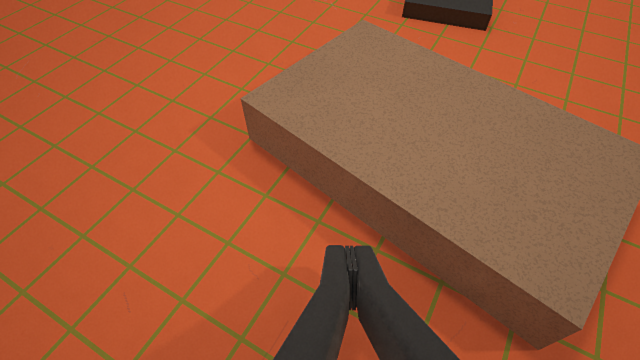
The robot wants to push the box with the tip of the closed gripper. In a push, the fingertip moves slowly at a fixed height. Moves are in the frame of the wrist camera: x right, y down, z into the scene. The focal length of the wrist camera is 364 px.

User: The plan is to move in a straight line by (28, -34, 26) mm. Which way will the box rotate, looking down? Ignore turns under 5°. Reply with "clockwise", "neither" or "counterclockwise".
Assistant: neither

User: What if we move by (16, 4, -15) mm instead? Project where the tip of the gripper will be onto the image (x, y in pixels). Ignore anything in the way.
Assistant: (400, 285)

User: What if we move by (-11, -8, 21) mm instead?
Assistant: (318, 234)
